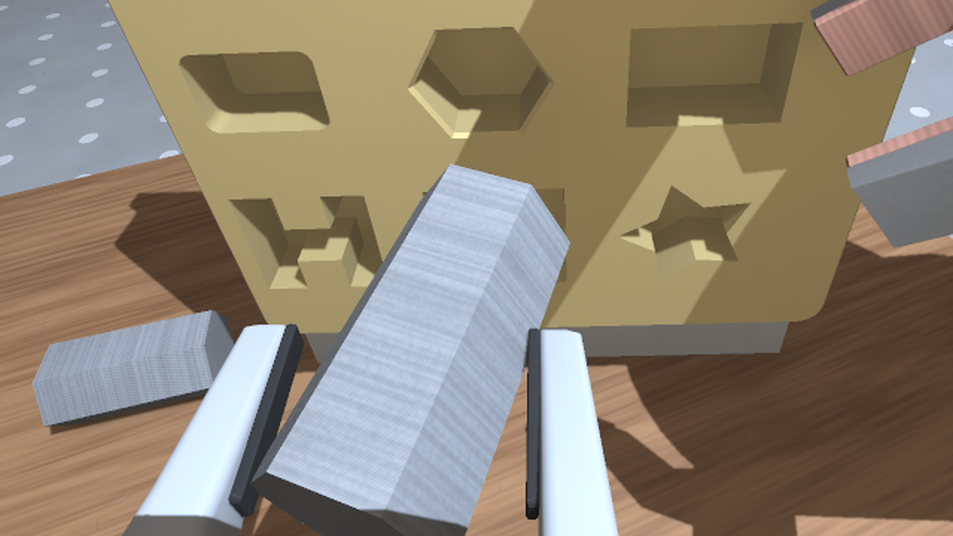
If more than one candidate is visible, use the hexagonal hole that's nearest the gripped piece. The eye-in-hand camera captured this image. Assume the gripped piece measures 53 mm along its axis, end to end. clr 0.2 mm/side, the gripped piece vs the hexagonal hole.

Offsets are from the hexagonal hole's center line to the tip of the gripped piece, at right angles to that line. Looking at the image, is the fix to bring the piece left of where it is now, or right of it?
The fix is to bring it left.

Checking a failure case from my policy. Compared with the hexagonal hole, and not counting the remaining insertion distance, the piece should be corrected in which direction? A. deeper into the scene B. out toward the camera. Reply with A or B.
B

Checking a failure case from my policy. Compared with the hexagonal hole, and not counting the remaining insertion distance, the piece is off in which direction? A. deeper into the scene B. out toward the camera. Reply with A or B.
A

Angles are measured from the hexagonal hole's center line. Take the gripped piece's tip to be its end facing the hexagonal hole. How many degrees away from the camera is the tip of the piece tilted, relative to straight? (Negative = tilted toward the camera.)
-9°

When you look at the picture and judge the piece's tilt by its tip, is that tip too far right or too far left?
The tip is too far right.

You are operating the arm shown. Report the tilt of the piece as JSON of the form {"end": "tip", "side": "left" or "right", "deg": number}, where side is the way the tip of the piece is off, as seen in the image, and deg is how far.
{"end": "tip", "side": "right", "deg": 17}

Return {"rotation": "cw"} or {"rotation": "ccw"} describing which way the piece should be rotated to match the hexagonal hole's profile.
{"rotation": "ccw"}

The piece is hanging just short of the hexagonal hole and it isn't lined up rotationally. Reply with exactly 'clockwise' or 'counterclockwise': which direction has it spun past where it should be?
clockwise
